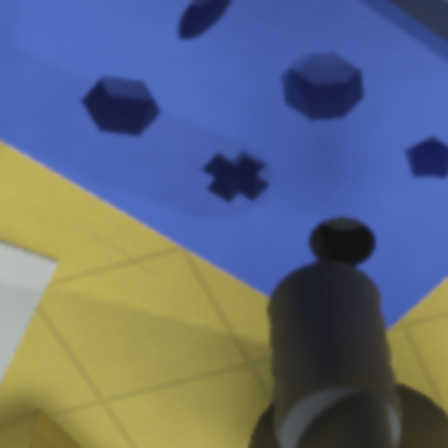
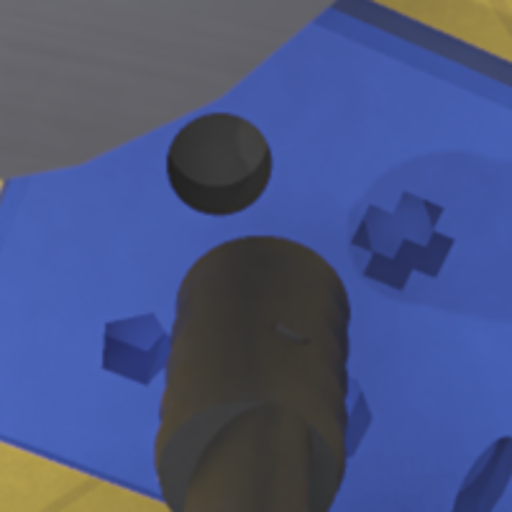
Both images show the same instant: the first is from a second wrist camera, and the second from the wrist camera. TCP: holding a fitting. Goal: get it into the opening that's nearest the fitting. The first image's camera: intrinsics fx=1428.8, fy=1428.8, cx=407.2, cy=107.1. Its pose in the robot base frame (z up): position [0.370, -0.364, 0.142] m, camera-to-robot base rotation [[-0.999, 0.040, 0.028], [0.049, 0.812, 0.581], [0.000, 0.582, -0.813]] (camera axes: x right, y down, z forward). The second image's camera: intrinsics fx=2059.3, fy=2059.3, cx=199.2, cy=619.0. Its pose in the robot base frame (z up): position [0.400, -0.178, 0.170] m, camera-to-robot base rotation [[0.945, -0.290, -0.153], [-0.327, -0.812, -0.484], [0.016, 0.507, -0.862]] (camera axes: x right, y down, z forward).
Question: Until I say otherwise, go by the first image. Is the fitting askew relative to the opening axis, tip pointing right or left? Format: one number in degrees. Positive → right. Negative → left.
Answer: -7
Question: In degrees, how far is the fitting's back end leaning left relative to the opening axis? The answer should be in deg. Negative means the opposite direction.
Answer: -7
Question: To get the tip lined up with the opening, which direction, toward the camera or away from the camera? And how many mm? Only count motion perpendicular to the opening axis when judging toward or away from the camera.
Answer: away, 5.4 mm
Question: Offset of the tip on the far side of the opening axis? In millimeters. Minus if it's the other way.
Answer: -5.4
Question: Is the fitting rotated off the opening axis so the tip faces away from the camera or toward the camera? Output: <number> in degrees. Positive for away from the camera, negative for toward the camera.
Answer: 8
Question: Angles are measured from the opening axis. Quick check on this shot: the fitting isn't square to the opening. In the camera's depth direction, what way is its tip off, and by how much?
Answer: Away from the camera, 8°
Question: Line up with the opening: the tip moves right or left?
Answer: right
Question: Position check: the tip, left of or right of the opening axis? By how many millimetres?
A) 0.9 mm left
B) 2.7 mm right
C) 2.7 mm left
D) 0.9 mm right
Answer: C
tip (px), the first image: [320, 270]
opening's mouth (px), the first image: [342, 242]
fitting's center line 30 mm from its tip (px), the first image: [339, 424]
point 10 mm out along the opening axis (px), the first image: [339, 292]
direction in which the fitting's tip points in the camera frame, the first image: [-0.12, -0.47, 0.87]
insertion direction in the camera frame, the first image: [0.00, -0.58, 0.81]
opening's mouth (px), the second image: [219, 165]
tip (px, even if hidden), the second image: [266, 262]
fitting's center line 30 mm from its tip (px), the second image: [249, 464]
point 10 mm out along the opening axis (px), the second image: [222, 202]
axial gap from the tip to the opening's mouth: 11.9 mm
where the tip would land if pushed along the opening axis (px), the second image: [260, 215]
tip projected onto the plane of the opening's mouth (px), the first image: [324, 211]
